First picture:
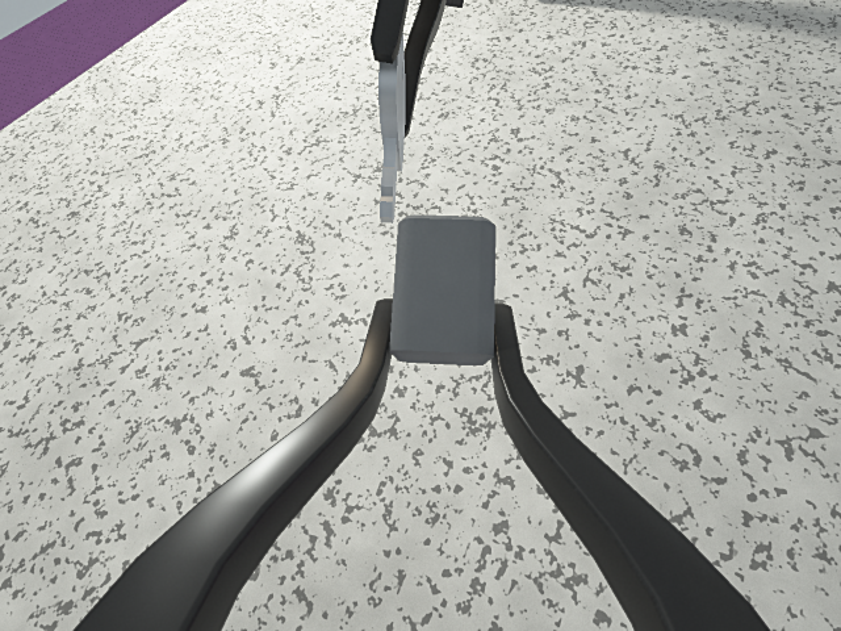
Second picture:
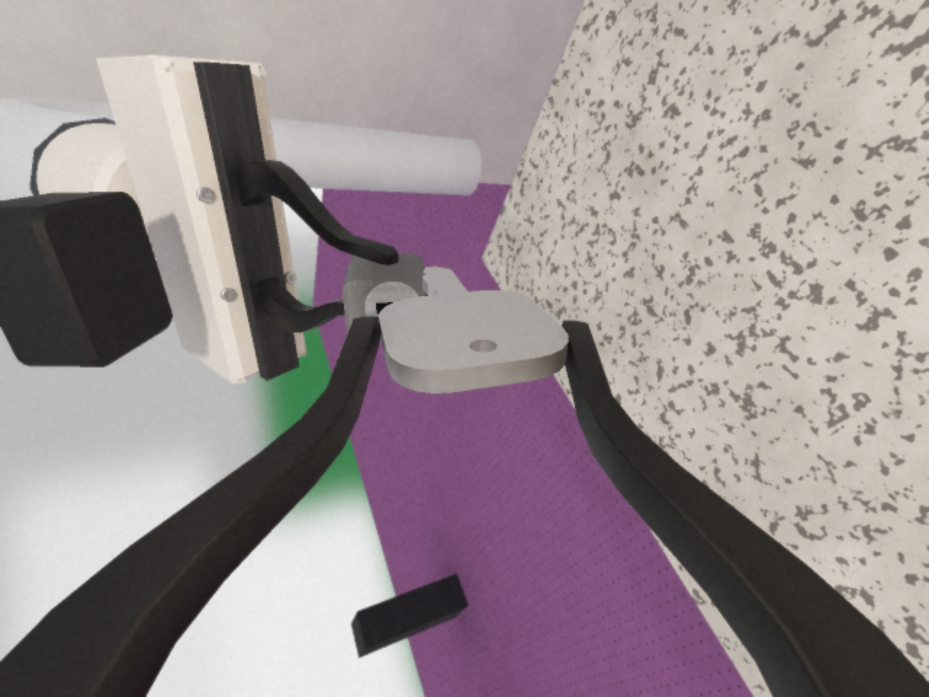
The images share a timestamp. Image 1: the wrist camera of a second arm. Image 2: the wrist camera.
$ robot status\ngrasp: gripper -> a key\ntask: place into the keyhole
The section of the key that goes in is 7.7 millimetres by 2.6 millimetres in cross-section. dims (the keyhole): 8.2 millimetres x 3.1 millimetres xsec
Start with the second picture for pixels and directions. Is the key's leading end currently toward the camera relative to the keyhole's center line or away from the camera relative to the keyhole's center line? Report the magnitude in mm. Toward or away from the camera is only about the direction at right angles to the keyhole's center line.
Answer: Toward, 10.9 mm
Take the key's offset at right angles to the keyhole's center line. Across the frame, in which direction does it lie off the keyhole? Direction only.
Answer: right
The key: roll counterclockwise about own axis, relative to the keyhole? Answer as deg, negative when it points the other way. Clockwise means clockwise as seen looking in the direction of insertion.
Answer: +2
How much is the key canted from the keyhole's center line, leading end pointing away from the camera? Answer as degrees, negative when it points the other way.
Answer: +1
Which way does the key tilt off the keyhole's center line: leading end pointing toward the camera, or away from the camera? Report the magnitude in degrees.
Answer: Away, 1°
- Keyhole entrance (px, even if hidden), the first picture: [440, 240]
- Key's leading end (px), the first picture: [386, 220]
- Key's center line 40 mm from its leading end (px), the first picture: [395, 72]
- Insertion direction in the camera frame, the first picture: [-0.05, 0.98, -0.20]
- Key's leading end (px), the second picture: [431, 272]
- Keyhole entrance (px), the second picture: [393, 308]
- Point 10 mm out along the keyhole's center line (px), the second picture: [393, 325]
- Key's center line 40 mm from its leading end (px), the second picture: [483, 356]
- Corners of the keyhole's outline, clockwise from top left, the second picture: [375, 302], [410, 301], [410, 313], [376, 314]
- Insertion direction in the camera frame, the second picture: [-0.14, -0.48, 0.87]
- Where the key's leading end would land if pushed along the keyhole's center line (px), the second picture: [428, 261]
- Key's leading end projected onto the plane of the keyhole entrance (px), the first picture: [383, 254]
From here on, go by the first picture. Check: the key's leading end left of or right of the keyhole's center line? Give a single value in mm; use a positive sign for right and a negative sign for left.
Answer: -10.7
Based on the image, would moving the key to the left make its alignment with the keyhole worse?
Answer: Yes
